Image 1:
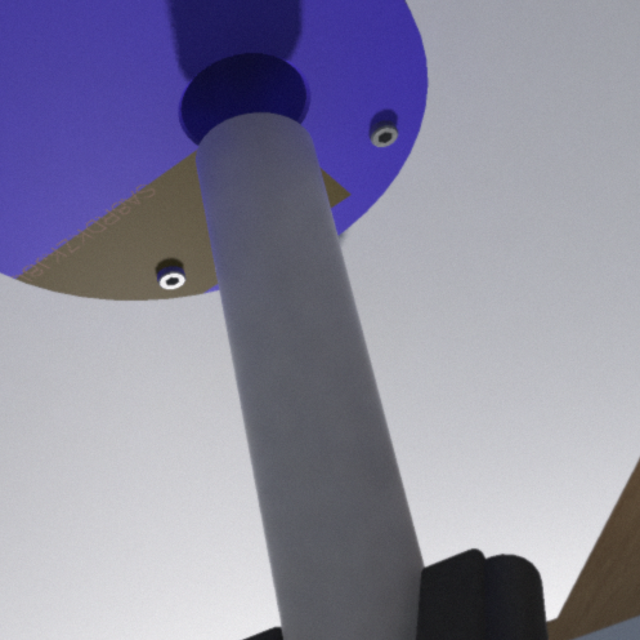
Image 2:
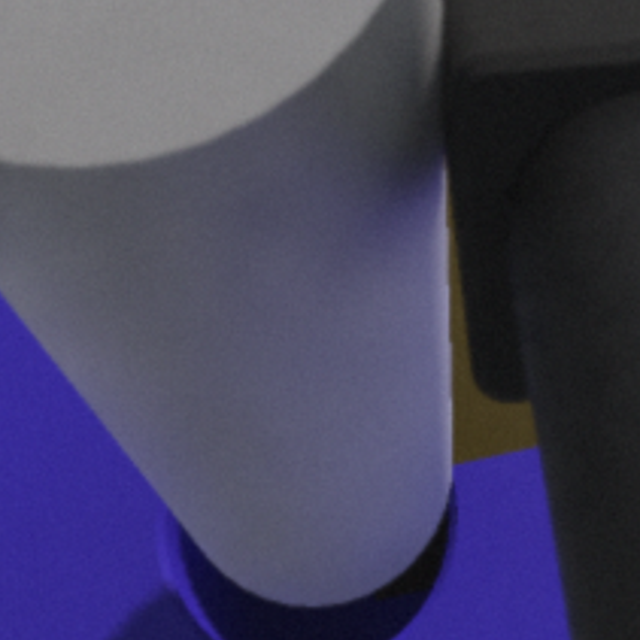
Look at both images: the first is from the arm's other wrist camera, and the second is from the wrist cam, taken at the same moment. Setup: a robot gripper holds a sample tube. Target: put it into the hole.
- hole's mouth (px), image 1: (245, 106)
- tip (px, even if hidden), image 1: (255, 152)
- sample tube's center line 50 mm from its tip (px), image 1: (310, 401)
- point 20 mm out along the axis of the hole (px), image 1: (276, 192)
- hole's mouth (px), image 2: (305, 517)
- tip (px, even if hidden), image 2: (314, 461)
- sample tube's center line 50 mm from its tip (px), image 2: (262, 313)
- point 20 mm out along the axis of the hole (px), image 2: (263, 465)
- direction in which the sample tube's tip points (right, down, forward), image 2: [0.03, 0.43, 0.90]
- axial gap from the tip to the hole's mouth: 7.9 mm
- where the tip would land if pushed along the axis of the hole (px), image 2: (329, 482)
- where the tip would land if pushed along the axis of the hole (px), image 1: (243, 120)

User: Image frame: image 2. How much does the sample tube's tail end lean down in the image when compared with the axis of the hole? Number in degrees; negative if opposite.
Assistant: 2

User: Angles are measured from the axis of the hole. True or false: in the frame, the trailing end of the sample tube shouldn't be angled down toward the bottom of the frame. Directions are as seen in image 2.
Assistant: True

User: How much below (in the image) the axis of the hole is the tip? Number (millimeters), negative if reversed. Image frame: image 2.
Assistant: -2.6

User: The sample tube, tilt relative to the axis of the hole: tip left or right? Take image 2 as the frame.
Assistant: left

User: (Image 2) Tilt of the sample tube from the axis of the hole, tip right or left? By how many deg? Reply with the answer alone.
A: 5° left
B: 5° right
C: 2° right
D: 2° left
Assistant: A

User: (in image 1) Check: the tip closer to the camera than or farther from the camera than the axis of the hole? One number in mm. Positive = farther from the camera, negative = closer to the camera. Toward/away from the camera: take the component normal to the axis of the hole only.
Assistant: 2.9
